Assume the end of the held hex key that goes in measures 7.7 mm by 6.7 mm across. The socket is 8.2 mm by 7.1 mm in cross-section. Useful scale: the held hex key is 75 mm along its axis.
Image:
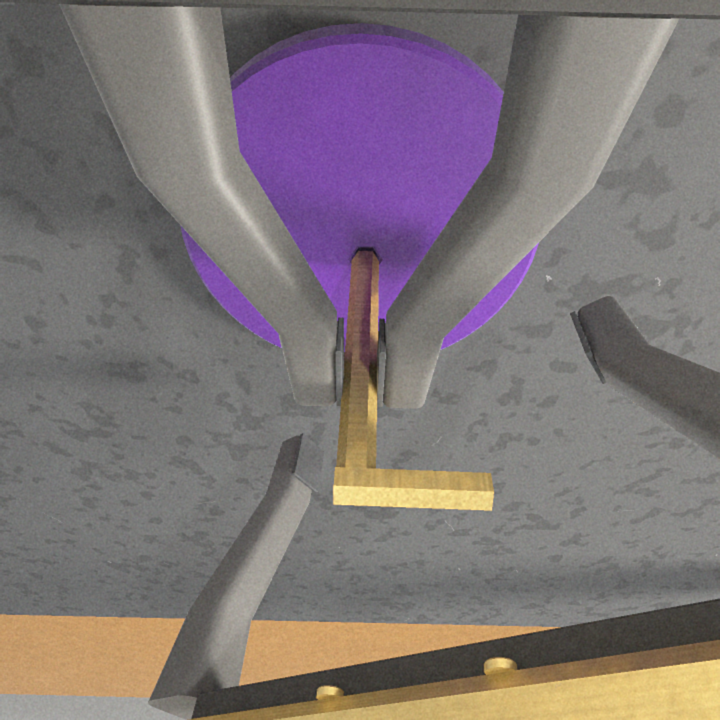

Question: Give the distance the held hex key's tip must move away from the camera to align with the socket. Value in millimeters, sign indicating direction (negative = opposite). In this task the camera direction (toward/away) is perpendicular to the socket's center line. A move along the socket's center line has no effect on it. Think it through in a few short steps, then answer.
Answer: Tip at [365, 260], socket at [365, 259]
Gap along the axis ≈ 1.5 mm
Pushed straight in, it lands at [365, 257]
Its miss has a component of 2.3 px nearer to the camera
Scale that way ≈ 2.98 px/mm
Offset = 2.3 / 2.98 = 0.8 mm
Final answer: +0.8
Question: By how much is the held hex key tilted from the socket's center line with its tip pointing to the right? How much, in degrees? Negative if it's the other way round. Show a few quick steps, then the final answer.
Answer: Tip at [365, 260]
50 mm back along its center line: [359, 397]
If it were straight, that would be at [361, 391]
The difference has a component of 2.6 px to the left
At about 4.65 px/mm, that's 2.6 / 4.65 = 0.6 mm
Its tail end leans asin(0.6 / 50) = 1° that way, so its tip points to the right
Final answer: +1
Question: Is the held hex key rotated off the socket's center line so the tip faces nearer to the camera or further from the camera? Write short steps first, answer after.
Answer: If it were straight, the held hex key would be seen about 33° from end-on
It's seen about 36° from end-on
Its tail end leans 36 - 33 = 3° further from the camera, so its tip points nearer to the camera
Final answer: Nearer
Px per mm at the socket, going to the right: 3.5
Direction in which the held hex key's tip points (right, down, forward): [0.03, -0.73, 0.69]
